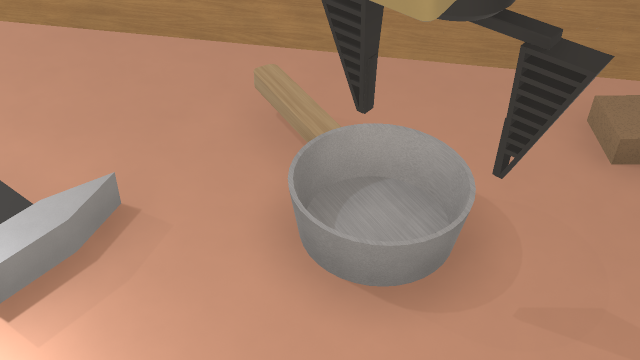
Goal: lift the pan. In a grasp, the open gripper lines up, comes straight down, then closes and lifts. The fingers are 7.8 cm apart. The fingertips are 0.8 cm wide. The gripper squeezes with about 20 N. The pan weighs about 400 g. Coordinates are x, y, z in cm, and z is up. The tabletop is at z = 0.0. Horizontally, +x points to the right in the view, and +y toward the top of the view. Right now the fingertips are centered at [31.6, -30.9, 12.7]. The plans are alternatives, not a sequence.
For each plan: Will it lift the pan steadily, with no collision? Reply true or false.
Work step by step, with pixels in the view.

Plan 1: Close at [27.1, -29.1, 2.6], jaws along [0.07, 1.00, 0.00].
Open fingertips: [332, 295] and [339, 206]
Their height above the table: 2.6 cm
Way in: clear.
The fingers overlap it by 1.9 cm from their tips.
Width at the pads: 1.2 cm
Once gripped, the pads press on it about 25° from head-on.
Weight: about 400 g
Center of mass: [371, 202], 6.3 cm horizontally from the middle of where it's gripped
That's more twist than the pads can resist.
Answer: false

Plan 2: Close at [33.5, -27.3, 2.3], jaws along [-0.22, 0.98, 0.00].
Open fingertips: [414, 194] and [455, 277]
Their height above the table: 2.3 cm
Way in: clear.
The fingers overlap it by 2.3 cm from their tips.
Width at the pads: 1.3 cm
Once gripped, the pads press on it about 30° from head-on.
Weight: about 400 g
Center of mass: [371, 202], 6.6 cm horizontally from the middle of where it's gripped
That's more twist than the pads can resist.
Answer: false
